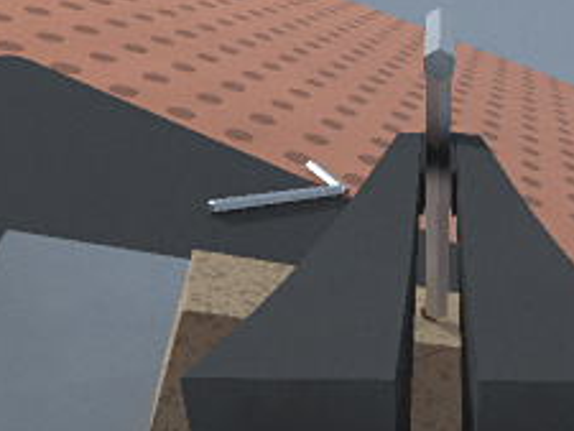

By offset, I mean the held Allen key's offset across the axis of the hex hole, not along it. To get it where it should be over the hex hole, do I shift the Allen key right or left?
left
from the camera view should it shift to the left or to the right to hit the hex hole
to the left
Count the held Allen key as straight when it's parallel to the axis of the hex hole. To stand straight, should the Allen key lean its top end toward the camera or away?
away
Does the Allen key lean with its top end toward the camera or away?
toward
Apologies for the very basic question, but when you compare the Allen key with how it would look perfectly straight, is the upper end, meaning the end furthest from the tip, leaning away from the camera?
No
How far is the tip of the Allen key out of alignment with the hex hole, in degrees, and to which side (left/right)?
17 degrees, right
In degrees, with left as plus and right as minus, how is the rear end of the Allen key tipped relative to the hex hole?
+17°
